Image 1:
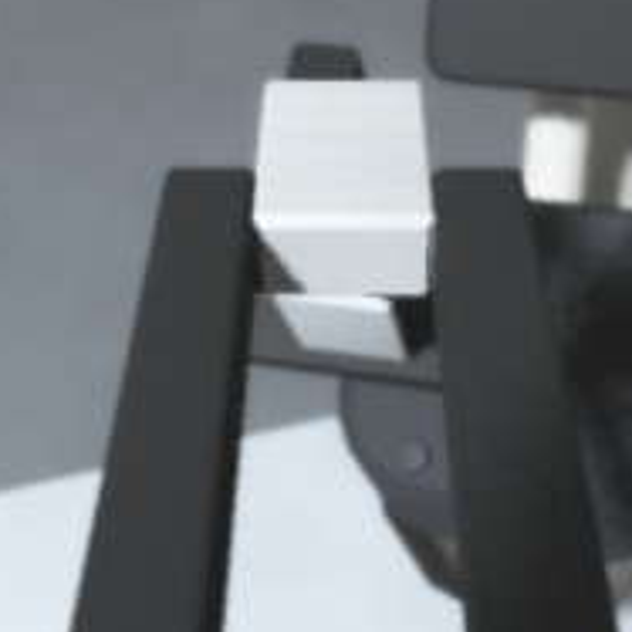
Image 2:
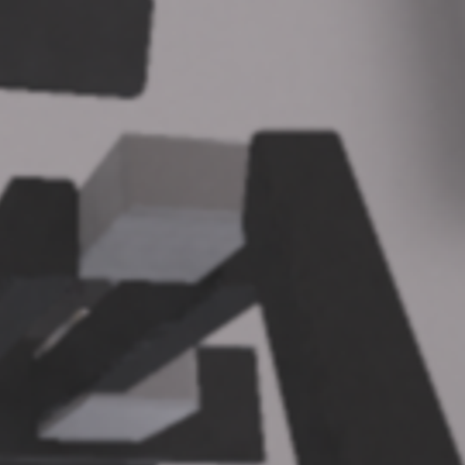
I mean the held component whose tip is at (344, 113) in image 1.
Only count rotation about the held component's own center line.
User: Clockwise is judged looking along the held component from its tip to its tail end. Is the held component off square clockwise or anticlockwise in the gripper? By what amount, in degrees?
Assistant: 0°
